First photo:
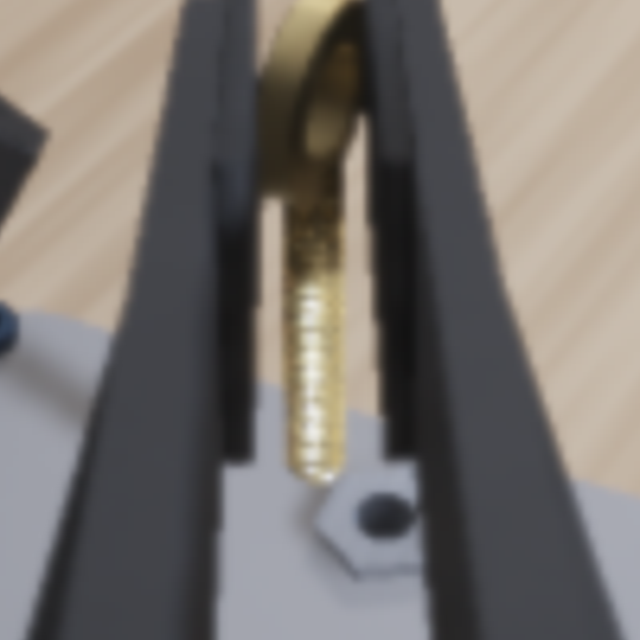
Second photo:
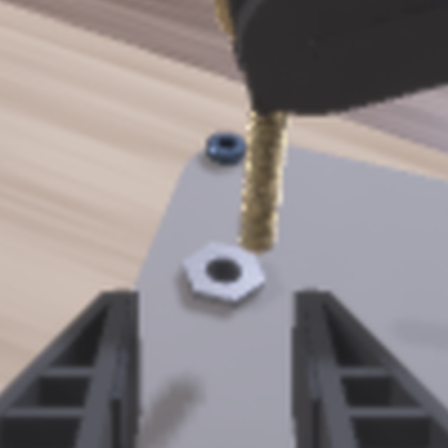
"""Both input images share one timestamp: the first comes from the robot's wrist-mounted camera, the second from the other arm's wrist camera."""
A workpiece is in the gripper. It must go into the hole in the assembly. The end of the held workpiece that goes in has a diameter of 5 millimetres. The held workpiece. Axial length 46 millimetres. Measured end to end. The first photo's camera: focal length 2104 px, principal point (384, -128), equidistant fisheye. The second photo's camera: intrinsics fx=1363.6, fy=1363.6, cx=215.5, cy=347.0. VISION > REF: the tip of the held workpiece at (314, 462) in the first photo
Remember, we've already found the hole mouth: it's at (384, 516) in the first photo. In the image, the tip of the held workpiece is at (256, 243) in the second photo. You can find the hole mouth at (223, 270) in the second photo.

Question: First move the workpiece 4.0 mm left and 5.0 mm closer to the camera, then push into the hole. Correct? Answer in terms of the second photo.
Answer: No. That move goes the wrong way. Tilt the workpiece's rear end 2° right, pivoting on its lower end. Shift the workpiece 4.0 mm left and 5.0 mm farther from the camera. Then push it straight in.

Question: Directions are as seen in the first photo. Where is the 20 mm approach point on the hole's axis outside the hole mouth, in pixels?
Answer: (386, 361)

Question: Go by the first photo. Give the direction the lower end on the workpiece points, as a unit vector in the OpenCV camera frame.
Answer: [-0.02, 0.85, 0.53]

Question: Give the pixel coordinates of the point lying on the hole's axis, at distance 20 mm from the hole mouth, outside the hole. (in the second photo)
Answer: (237, 162)

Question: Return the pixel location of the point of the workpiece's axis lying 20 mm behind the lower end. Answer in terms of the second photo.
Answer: (267, 125)

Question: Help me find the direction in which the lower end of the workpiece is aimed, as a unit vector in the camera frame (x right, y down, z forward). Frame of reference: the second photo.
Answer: [-0.05, 0.69, 0.73]

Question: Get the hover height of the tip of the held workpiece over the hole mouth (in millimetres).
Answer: 10.5 mm

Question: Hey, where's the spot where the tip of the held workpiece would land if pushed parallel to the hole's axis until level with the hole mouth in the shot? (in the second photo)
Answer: (248, 298)

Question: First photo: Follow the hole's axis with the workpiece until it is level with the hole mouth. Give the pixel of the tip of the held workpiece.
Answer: (316, 539)
